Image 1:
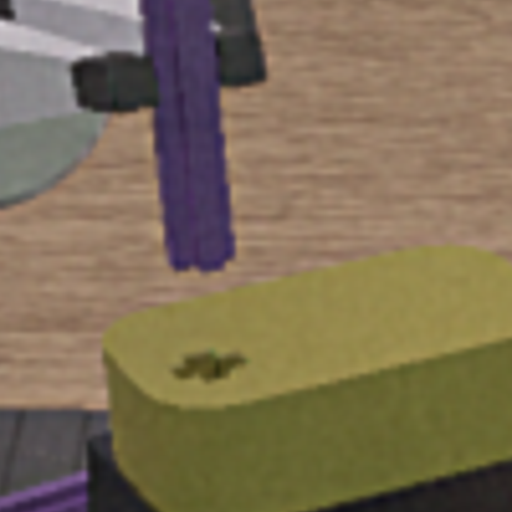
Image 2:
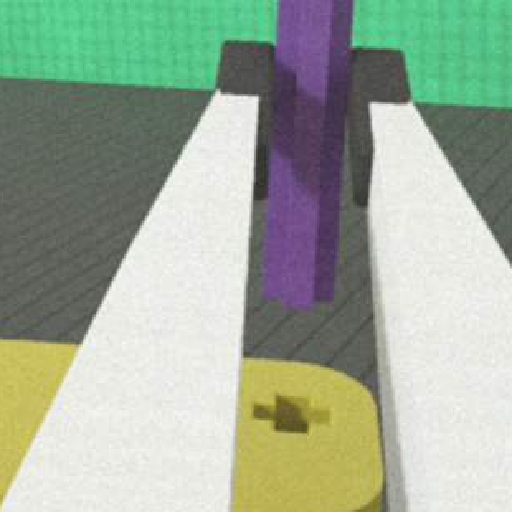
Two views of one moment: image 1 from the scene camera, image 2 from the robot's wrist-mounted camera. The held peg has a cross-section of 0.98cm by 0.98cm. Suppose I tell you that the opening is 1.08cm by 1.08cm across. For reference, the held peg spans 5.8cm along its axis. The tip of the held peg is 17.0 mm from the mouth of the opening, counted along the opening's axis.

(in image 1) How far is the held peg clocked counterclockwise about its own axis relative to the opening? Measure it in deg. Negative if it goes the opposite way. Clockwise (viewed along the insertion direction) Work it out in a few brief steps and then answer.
Across its leading end, its midline runs from [171, 270] to [232, 255]
Matched to the opening, that would run from [171, 269] to [232, 255]
So it's rolled about 2° counterclockwise
Answer: 2
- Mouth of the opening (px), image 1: [209, 365]
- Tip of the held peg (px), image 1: [202, 262]
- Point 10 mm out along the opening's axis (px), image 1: [202, 304]
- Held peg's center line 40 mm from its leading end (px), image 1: [175, 9]
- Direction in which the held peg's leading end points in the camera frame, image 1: [0.06, 0.92, 0.40]
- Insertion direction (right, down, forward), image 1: [0.06, 0.92, 0.40]
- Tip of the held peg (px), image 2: [297, 296]
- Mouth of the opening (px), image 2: [292, 411]
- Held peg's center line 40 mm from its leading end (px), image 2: [315, 8]
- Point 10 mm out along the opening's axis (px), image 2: [296, 345]
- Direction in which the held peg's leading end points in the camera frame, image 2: [-0.04, 0.97, 0.23]
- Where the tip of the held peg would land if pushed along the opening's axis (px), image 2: [290, 409]
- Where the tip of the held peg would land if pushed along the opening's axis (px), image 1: [212, 366]
